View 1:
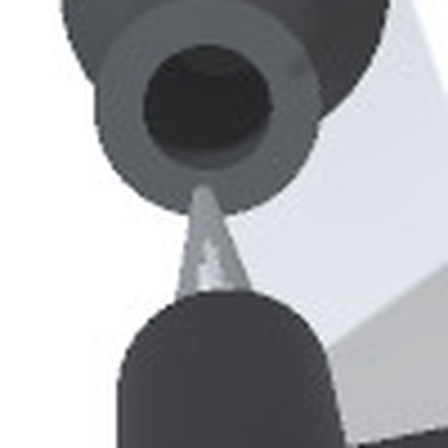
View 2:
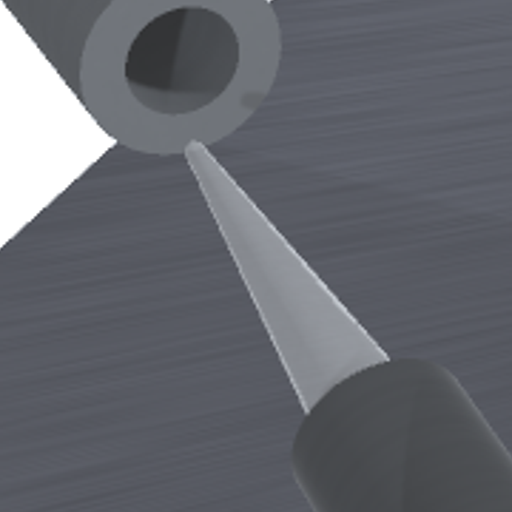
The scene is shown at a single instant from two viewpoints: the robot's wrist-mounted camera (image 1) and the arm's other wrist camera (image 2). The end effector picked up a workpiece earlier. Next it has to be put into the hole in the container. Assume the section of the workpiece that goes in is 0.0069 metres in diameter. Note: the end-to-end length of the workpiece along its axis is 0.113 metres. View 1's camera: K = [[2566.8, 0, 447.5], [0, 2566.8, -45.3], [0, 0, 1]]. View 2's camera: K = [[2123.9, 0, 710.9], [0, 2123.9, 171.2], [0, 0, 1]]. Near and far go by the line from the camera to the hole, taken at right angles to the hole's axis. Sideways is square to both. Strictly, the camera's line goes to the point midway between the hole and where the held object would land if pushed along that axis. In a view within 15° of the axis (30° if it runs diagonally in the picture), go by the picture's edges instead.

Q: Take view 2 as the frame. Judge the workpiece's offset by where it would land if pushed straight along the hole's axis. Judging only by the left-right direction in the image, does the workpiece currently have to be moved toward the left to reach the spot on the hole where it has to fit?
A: No
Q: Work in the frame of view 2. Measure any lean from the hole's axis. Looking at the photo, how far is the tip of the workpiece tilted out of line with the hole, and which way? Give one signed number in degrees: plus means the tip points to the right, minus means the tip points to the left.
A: 4°
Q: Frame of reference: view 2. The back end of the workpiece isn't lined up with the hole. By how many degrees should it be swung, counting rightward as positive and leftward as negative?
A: +4°
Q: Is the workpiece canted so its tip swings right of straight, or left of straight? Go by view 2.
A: Right
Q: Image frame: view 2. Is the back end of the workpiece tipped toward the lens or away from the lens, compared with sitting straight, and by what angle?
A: Away from the lens, 3°
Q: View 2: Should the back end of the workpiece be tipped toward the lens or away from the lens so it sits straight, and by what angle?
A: Toward the lens, 3°
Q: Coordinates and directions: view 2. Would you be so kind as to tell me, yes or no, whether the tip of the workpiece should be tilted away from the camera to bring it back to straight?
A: Yes
